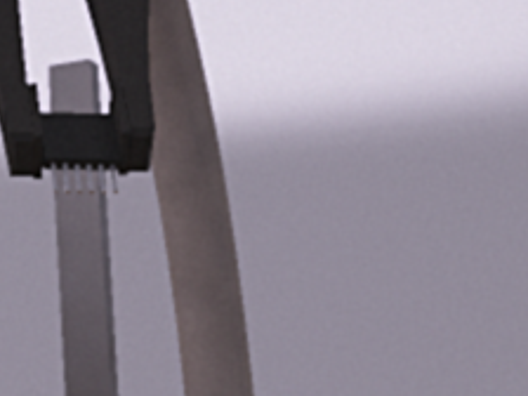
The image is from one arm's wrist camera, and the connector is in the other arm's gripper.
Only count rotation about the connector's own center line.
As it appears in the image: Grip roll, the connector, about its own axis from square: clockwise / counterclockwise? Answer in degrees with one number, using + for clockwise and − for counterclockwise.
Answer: 5.1

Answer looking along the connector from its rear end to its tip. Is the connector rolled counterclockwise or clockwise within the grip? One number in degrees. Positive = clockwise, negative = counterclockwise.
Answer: -5.1
